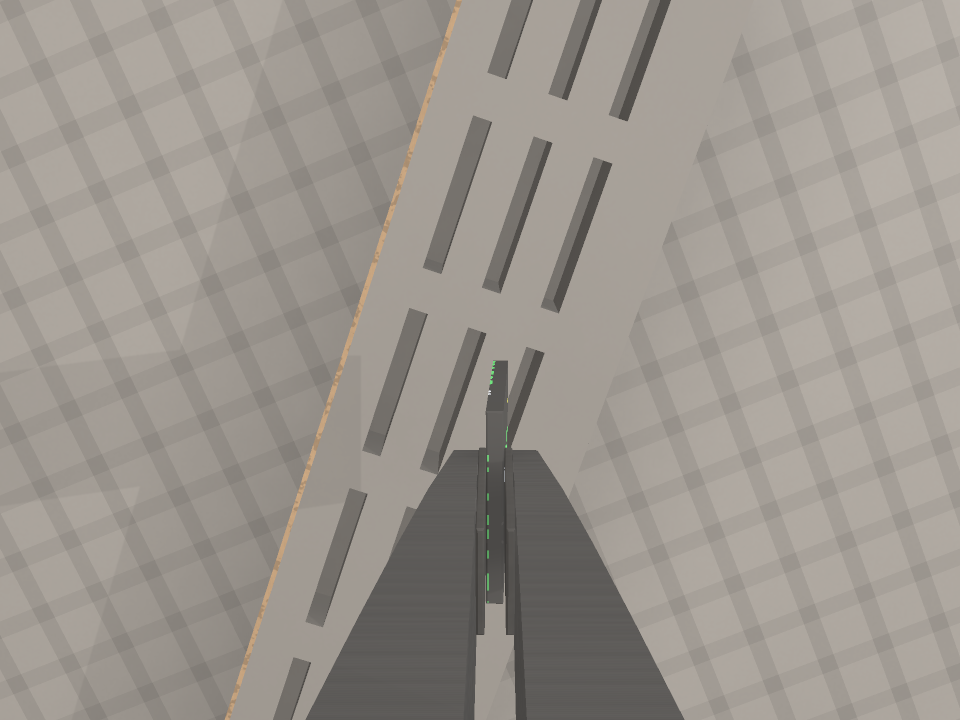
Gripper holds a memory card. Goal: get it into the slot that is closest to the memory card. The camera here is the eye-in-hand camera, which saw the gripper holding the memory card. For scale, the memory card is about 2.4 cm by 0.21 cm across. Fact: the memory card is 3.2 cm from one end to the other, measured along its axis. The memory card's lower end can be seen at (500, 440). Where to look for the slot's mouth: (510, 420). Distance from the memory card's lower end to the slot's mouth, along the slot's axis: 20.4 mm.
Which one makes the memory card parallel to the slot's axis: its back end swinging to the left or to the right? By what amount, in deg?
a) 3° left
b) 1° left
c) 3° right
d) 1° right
c

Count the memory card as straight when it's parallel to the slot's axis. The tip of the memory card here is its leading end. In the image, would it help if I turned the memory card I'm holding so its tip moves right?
No

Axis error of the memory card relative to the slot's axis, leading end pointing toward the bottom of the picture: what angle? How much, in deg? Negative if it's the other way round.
1

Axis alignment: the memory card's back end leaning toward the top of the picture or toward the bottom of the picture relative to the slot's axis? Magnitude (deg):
Up, 1°

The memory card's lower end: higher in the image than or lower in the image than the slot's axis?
Higher

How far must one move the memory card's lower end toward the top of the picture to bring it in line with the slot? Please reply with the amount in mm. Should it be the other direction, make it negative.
-2.5

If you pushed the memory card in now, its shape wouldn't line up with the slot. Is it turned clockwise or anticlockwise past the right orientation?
It's turned anticlockwise past it.

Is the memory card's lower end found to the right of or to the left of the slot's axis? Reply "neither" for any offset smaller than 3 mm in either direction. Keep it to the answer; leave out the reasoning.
neither

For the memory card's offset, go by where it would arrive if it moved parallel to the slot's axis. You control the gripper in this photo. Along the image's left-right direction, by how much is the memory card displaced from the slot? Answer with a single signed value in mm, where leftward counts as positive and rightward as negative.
+2.2 mm

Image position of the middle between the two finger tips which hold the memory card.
(495, 493)

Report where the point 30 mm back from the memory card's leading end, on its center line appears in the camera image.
(495, 504)

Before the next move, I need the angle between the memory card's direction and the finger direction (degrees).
5°

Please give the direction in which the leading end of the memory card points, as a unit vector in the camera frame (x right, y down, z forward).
[0.04, -0.19, 0.98]

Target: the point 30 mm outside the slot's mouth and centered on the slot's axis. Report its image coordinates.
(518, 477)

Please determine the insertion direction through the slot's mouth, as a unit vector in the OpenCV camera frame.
[-0.01, -0.21, 0.98]

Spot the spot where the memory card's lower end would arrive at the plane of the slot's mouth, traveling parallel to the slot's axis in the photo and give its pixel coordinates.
(497, 406)
